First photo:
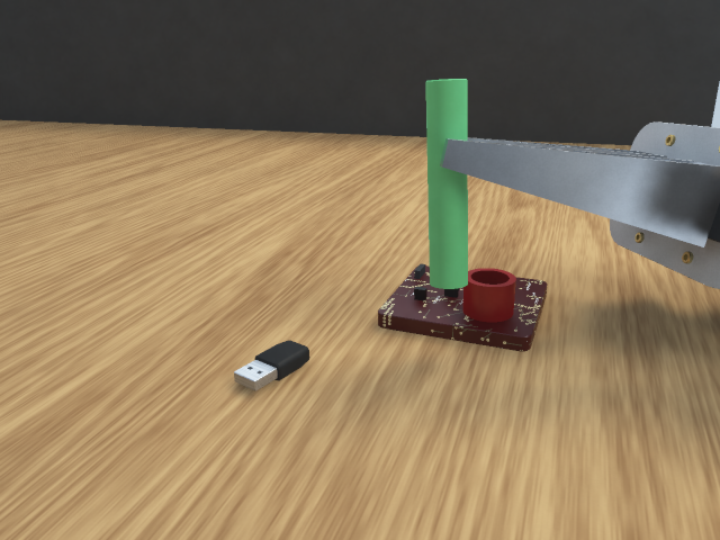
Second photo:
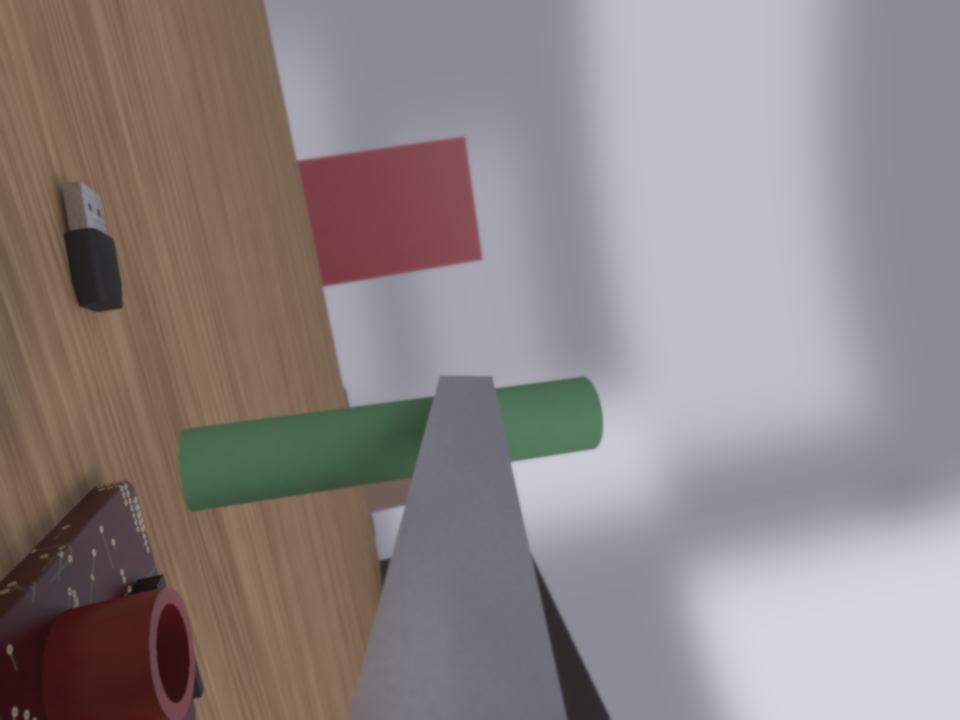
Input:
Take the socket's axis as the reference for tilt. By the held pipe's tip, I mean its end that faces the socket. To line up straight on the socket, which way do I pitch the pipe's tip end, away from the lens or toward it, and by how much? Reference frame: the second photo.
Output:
Away from the lens, 5°
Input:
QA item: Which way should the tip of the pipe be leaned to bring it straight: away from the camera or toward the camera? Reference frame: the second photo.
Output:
The tip should be leaned 5° away from the camera.
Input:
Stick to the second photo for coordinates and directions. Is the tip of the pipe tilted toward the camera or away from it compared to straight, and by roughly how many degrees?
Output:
Toward the camera, 5°
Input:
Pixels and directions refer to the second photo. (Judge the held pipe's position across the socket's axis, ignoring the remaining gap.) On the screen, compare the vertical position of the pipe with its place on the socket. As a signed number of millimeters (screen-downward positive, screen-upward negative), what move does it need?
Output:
+31.8 mm
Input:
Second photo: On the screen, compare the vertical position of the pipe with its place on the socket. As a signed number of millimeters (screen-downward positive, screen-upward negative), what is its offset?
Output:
-31.8 mm
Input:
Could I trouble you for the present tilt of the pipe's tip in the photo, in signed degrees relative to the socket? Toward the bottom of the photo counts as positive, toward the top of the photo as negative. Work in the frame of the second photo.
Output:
-3°
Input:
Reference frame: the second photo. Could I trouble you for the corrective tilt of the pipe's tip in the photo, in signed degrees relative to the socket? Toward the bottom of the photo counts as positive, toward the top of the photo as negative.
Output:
+3°
